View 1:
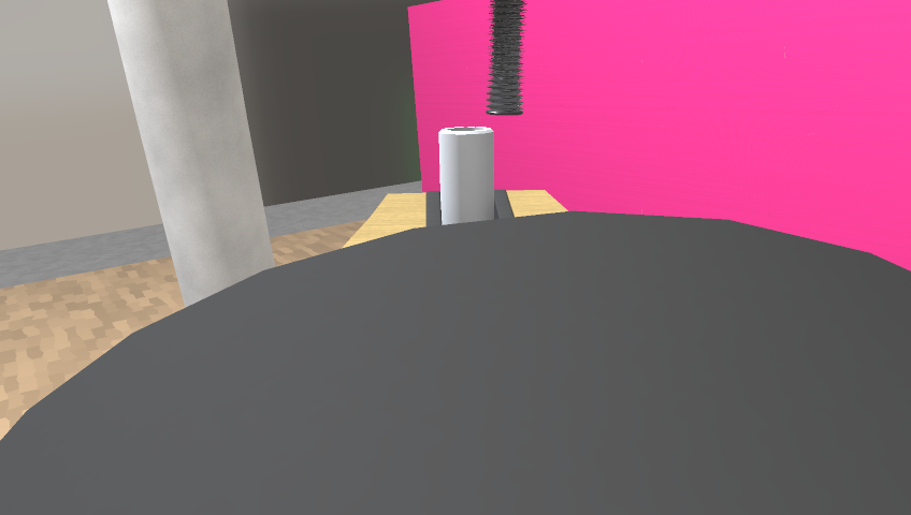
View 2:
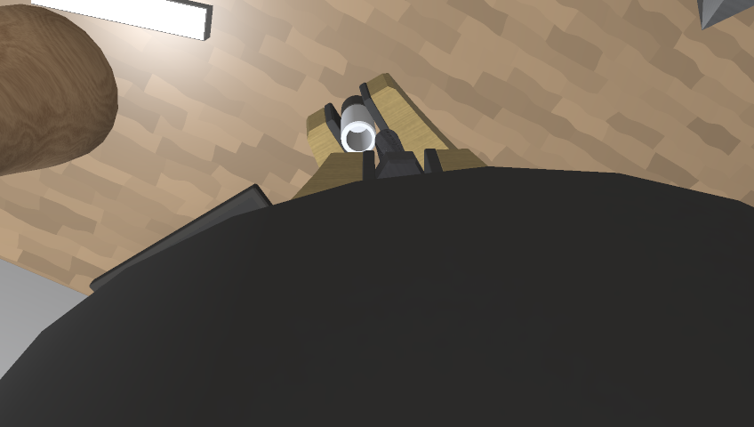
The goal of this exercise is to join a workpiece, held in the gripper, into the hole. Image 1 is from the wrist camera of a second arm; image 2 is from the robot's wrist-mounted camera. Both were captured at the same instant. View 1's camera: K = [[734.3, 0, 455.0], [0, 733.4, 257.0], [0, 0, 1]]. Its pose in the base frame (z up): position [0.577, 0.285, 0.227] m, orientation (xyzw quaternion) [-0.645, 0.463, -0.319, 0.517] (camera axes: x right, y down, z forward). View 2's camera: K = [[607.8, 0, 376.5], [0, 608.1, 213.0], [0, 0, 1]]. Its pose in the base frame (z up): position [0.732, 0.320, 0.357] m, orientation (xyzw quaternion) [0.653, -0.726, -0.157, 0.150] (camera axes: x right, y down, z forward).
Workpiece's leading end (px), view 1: (504, 113)
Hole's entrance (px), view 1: (466, 129)
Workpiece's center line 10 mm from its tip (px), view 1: (506, 46)
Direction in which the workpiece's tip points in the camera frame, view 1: [-0.01, 0.96, 0.28]
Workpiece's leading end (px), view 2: (386, 140)
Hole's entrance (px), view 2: (359, 139)
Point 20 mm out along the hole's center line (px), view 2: (361, 166)
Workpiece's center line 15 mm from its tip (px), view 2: (394, 160)
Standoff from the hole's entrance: 0.002 m
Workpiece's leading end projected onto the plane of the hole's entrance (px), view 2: (385, 137)
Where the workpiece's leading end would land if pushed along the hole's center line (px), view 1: (504, 129)
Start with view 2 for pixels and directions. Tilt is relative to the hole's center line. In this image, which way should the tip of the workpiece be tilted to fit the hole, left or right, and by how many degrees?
Right, 2 degrees
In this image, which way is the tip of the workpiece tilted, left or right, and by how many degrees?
Left, 2 degrees
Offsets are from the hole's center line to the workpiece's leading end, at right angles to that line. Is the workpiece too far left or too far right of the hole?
right
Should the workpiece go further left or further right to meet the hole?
left
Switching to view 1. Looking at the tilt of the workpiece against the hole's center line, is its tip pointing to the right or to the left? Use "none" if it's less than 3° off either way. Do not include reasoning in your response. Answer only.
none
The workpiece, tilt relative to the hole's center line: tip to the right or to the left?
Left
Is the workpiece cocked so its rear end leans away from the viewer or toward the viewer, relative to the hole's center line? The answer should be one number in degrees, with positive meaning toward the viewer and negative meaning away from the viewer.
+1
